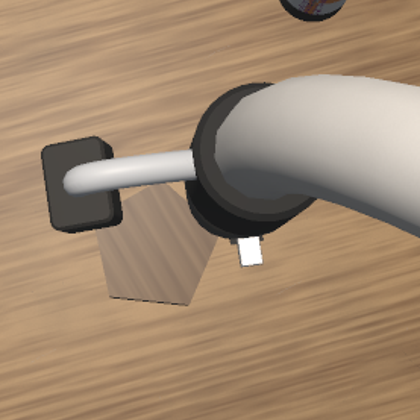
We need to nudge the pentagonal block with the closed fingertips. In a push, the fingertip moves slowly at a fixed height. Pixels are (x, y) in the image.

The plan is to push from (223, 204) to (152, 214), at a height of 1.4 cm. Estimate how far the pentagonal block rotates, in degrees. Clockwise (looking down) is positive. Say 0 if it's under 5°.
-24

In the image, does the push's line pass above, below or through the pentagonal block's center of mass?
Above it

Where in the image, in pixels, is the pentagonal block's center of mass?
(154, 247)

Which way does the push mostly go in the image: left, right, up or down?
left
